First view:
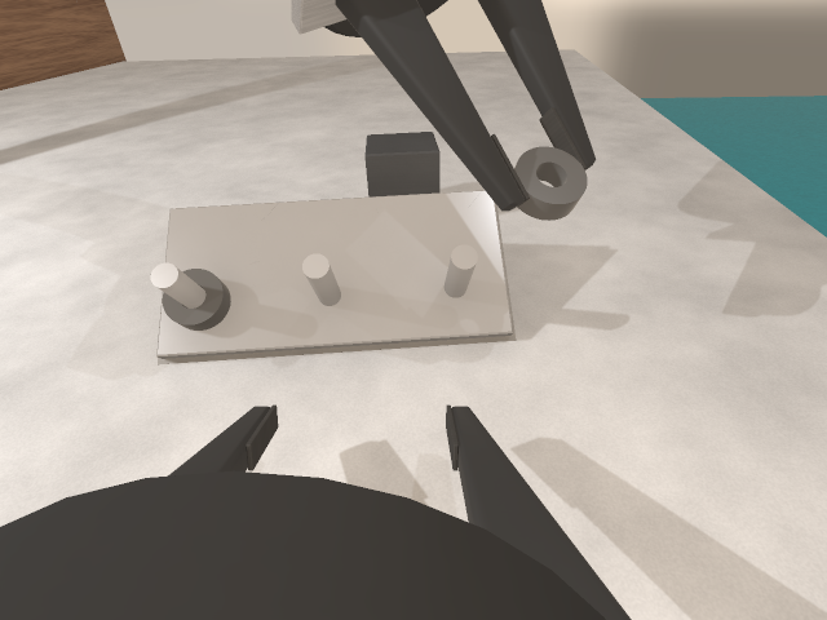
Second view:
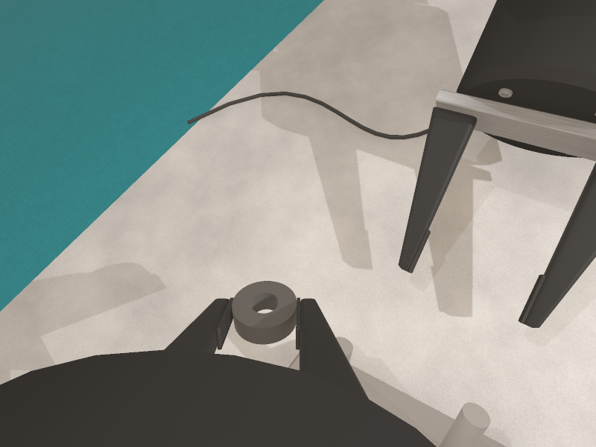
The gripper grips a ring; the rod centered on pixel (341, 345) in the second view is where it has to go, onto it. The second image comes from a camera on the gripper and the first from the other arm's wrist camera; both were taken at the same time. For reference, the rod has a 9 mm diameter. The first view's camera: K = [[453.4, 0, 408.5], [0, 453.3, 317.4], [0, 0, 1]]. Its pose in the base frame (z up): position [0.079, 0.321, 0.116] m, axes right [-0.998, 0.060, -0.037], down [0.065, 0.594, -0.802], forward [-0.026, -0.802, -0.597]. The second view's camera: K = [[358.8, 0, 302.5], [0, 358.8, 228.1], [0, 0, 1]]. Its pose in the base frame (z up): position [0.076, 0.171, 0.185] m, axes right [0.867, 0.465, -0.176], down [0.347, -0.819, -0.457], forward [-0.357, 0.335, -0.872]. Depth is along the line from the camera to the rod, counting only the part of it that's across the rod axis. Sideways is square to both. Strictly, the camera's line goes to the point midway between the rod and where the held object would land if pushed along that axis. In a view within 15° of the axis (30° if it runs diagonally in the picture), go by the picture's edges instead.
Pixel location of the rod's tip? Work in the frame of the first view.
(464, 256)

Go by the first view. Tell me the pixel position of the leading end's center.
(542, 192)

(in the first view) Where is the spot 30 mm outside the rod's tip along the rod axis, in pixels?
(478, 211)

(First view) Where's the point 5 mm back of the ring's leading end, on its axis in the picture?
(547, 181)

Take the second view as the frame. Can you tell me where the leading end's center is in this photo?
(265, 319)

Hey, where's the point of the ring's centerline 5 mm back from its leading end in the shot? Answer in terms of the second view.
(265, 309)

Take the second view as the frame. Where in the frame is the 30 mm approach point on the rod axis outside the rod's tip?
(358, 285)

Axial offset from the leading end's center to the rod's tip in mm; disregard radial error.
11 mm

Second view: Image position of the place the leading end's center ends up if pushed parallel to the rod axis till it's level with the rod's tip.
(263, 341)

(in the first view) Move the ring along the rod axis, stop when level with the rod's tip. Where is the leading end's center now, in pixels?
(532, 210)

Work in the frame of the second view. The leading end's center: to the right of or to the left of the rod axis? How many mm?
left, 29 mm

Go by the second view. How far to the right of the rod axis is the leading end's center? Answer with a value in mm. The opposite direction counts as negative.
-29

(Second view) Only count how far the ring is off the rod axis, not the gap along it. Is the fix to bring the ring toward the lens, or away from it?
Away from the lens, 6 mm.

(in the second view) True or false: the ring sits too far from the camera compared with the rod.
False

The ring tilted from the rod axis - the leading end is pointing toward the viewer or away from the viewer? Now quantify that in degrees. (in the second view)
away, 5°

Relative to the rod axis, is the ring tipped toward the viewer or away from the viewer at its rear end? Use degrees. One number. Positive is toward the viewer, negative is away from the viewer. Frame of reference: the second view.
5

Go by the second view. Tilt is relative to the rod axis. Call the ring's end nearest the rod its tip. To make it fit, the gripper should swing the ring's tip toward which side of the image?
Left

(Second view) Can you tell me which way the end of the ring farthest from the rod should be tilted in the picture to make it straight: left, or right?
Right

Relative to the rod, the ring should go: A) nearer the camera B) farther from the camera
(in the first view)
A

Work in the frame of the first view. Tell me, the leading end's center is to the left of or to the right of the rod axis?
right

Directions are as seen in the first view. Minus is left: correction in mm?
-15 mm
